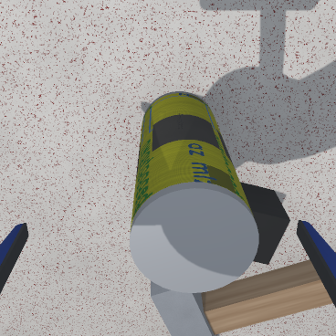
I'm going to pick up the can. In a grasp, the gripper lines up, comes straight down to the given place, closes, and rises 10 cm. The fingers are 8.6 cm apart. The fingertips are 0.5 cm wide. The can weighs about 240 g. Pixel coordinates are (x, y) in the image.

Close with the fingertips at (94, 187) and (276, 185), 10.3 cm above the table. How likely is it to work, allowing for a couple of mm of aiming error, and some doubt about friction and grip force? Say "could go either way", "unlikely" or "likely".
could go either way
